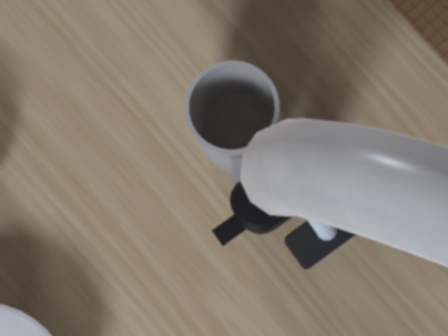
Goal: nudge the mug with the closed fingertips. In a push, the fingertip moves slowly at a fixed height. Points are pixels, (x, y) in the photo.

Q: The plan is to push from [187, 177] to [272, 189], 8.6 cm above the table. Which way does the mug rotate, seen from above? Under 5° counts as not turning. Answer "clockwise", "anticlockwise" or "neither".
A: anticlockwise

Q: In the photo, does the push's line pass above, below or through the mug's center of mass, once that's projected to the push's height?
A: Below it

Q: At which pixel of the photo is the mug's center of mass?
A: [237, 129]

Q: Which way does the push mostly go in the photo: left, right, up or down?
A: right
